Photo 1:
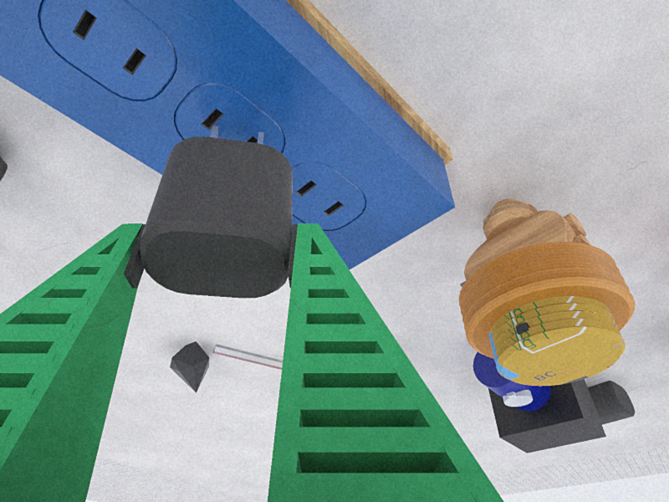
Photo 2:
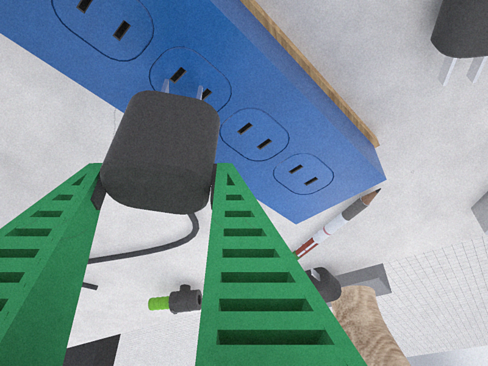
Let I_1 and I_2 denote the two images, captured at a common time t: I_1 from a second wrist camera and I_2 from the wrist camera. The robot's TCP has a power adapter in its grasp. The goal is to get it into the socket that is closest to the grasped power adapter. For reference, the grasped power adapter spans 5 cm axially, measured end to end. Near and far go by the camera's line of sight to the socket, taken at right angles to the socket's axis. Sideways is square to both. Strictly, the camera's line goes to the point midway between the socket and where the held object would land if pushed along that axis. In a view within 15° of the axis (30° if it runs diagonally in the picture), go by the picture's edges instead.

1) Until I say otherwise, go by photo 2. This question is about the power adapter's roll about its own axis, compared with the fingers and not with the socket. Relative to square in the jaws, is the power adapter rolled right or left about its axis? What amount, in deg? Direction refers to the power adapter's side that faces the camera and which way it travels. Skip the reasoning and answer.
Right, 11 deg
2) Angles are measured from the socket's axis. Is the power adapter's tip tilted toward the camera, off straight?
Yes.
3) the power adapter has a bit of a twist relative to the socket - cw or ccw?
ccw
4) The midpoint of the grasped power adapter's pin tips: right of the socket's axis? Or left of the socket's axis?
Left
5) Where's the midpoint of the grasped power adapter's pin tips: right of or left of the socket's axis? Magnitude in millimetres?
Left, 2.4 mm
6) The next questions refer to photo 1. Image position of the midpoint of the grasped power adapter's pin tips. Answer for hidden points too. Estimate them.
(238, 137)
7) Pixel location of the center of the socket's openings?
(230, 133)
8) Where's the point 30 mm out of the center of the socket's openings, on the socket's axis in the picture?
(212, 204)
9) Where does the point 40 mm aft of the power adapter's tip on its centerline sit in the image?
(222, 235)
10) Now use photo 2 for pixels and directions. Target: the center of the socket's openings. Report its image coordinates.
(191, 85)
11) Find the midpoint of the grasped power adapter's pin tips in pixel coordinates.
(183, 88)
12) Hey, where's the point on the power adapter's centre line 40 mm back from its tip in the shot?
(162, 167)
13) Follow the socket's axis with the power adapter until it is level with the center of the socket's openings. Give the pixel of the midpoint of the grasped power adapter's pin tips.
(184, 85)
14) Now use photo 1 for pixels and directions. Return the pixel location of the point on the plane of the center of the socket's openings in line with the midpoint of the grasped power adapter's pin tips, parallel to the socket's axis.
(239, 133)
